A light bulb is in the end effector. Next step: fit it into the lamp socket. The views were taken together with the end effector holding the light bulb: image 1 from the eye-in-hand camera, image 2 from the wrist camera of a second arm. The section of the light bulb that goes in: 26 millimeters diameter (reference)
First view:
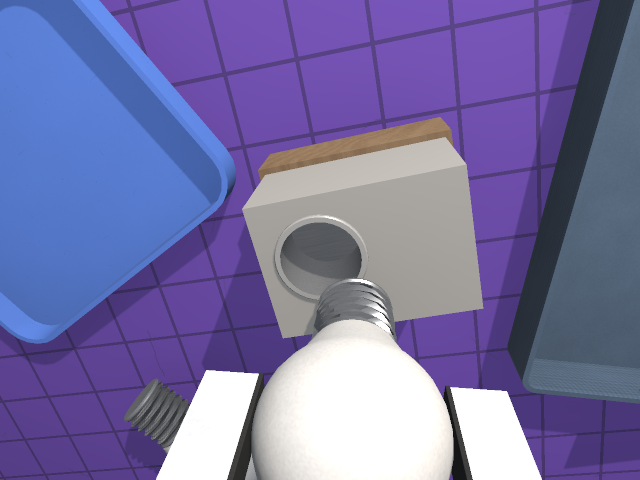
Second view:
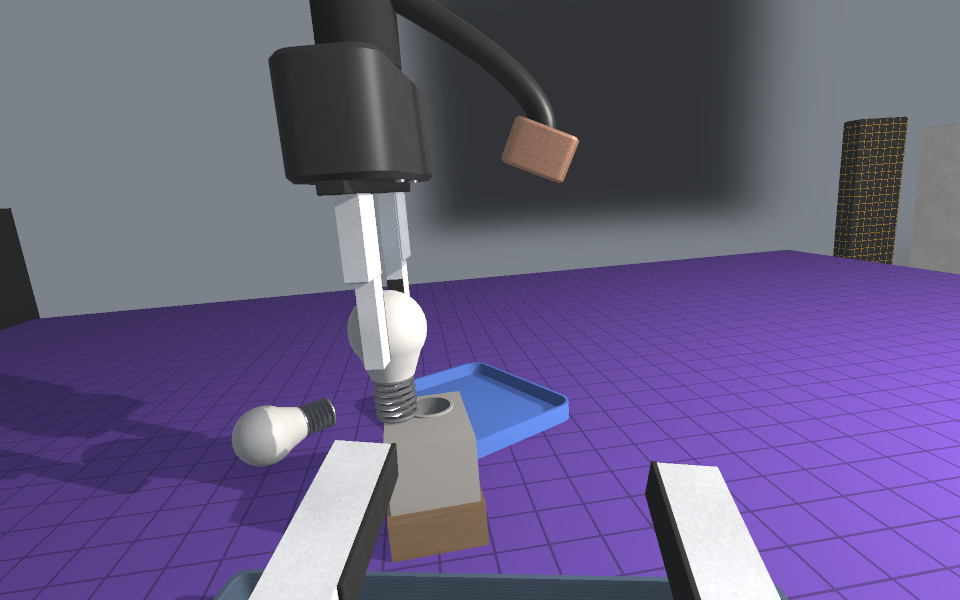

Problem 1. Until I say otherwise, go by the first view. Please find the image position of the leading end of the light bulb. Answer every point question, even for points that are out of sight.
(354, 309)
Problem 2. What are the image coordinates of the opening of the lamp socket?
(320, 260)
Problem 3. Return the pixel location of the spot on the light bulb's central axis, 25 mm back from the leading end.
(353, 355)
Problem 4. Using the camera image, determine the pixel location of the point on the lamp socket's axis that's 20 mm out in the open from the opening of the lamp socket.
(315, 291)
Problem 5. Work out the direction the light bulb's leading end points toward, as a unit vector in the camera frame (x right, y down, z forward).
[0.08, -0.41, 0.91]
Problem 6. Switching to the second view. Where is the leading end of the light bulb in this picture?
(397, 414)
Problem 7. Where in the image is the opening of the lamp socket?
(429, 405)
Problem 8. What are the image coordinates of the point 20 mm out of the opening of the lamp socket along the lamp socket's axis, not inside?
(426, 376)
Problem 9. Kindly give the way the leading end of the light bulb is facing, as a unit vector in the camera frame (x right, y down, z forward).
[0.07, 0.97, 0.22]
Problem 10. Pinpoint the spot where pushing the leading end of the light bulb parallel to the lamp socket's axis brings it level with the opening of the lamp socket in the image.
(397, 414)
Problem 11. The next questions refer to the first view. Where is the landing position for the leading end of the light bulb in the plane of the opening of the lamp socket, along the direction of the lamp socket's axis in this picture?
(354, 308)
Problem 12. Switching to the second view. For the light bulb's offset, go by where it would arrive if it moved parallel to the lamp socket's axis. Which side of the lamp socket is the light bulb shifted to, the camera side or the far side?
The camera side, 7.3 mm.
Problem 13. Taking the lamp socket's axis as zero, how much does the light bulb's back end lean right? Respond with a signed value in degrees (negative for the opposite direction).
0
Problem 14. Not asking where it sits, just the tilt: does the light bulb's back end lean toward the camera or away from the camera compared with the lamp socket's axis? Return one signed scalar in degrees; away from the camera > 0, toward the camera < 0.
0
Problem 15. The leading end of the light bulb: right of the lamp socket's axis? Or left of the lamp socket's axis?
Left
